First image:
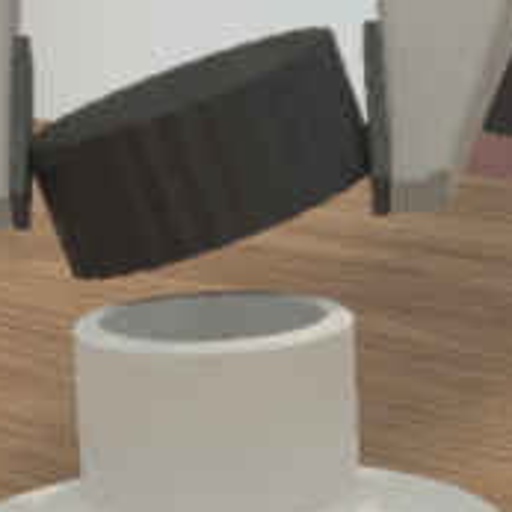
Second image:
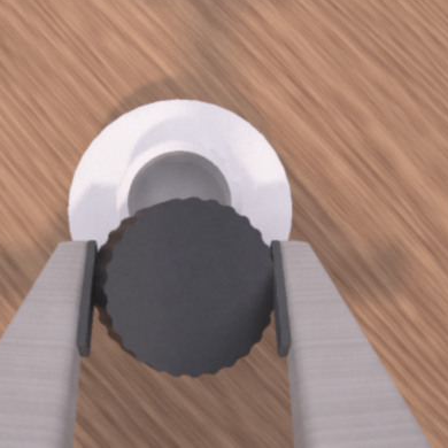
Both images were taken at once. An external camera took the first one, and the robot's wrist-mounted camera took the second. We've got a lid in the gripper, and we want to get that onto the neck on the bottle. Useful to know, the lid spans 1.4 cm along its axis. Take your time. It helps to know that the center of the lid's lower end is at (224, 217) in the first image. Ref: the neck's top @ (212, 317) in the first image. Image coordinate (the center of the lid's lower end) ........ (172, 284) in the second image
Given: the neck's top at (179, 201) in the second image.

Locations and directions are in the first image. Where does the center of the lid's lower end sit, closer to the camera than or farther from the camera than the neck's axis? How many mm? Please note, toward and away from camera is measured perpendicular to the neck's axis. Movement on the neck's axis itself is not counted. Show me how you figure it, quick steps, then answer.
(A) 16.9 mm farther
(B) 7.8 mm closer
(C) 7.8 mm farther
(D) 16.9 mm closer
Lower end at (224, 217), neck at (212, 317)
Gap along the axis ≈ 6.6 mm
Pushed straight on, it lands at (227, 282)
Its miss has a component of 34.5 px farther from the camera
Scale that way ≈ 2.04 px/mm
Offset = 34.5 / 2.04 = 16.9 mm
=> A
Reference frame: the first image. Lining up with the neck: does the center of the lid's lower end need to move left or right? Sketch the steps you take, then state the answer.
Lower end at (224, 217), neck at (212, 317)
Gap along the axis ≈ 6.6 mm
Pushed straight on, it lands at (227, 282)
Its miss has a component of 16.5 px right
Scale that way ≈ 10.32 px/mm
Offset = 16.5 / 10.32 = 1.6 mm
=> Left
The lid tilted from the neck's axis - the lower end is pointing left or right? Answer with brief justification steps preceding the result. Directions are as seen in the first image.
Lower end at (224, 217)
10 mm back along its center line: (189, 122)
If it were straight, that would be at (220, 115)
The difference has a component of 31.4 px left
At about 10.23 px/mm, that's 31.4 / 10.23 = 3.1 mm
Its tail end leans asin(3.1 / 10) = 18° that way, so its lower end points right
=> Right
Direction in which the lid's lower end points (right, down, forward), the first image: [0.35, 0.89, 0.31]
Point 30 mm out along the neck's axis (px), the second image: (178, 186)
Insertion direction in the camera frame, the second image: [0.00, 0.19, 0.98]
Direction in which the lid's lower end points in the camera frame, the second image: [-0.31, 0.18, 0.93]
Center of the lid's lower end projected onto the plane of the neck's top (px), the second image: (173, 283)
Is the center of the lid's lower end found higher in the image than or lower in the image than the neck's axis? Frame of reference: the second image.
Lower
